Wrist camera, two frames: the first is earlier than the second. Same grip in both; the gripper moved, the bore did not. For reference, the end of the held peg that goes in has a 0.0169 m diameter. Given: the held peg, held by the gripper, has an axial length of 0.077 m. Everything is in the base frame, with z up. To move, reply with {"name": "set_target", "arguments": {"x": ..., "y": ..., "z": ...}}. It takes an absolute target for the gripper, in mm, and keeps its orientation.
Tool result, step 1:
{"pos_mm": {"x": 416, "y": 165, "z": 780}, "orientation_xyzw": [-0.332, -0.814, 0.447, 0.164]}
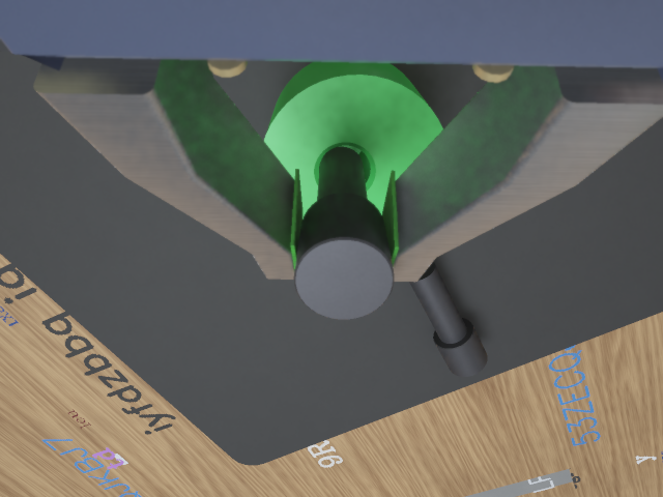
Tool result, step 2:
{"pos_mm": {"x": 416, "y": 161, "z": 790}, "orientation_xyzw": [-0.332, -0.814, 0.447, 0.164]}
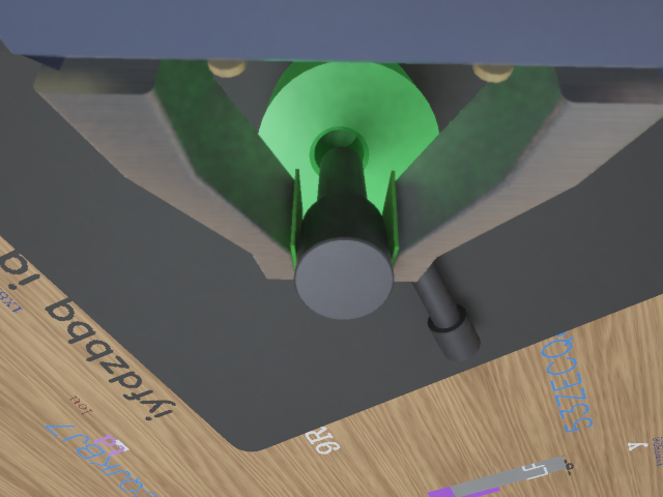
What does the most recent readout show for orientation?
[-0.332, -0.814, 0.447, 0.164]
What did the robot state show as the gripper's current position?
{"x": 416, "y": 161, "z": 790}
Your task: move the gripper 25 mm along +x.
{"name": "set_target", "arguments": {"x": 441, "y": 161, "z": 790}}
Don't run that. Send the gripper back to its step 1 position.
{"name": "set_target", "arguments": {"x": 416, "y": 165, "z": 780}}
